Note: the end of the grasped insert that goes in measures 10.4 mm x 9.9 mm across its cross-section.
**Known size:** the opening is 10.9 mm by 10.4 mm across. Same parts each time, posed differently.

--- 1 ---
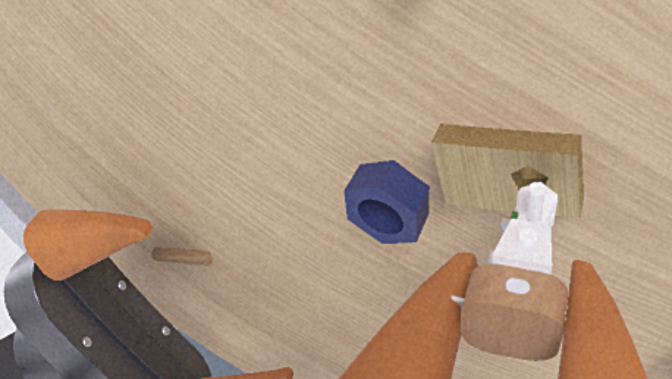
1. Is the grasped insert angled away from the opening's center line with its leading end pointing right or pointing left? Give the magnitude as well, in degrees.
2 degrees left
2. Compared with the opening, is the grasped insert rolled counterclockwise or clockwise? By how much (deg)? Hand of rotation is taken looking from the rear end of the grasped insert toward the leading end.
10 degrees clockwise
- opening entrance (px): (529, 180)

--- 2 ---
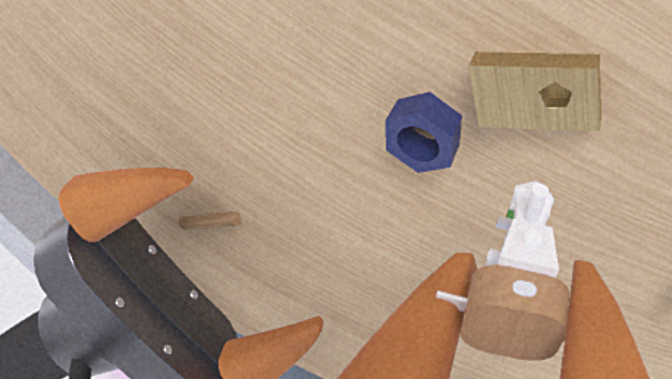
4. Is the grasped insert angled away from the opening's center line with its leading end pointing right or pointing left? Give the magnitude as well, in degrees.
3 degrees left
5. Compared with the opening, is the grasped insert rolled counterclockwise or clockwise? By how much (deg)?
19 degrees clockwise
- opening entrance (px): (555, 96)

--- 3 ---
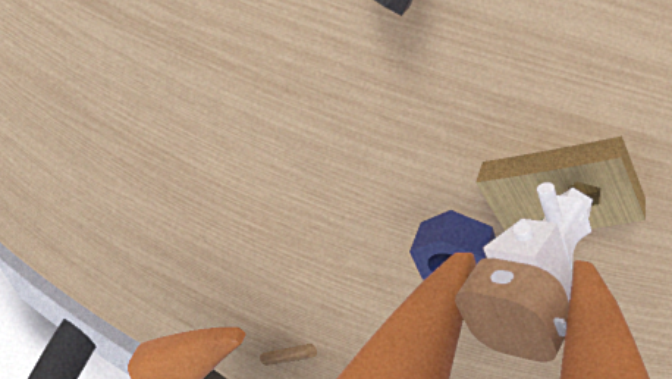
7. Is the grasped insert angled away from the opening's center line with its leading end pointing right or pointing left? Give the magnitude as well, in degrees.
15 degrees right
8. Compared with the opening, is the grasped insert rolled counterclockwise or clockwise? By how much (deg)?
7 degrees clockwise
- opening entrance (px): (583, 195)

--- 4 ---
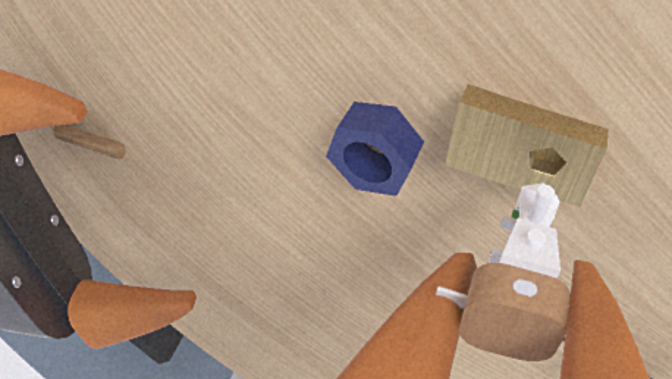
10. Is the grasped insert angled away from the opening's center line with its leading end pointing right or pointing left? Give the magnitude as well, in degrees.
0 degrees
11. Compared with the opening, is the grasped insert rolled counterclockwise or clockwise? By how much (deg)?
1 degree counterclockwise
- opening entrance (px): (547, 162)

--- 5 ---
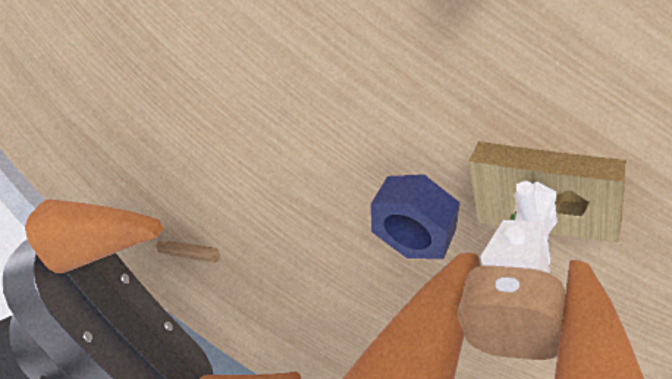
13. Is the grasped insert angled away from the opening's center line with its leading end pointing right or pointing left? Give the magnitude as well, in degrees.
4 degrees left
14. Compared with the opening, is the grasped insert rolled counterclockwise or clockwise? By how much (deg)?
3 degrees counterclockwise
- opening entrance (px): (570, 204)

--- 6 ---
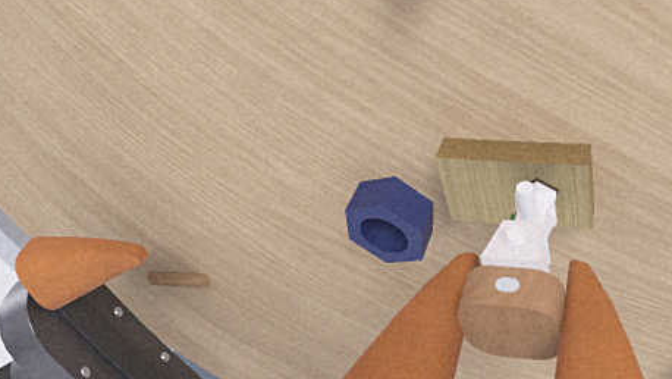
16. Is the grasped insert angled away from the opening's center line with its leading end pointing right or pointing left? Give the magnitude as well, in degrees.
0 degrees
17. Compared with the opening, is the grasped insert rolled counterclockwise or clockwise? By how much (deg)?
0 degrees
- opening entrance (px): (539, 193)
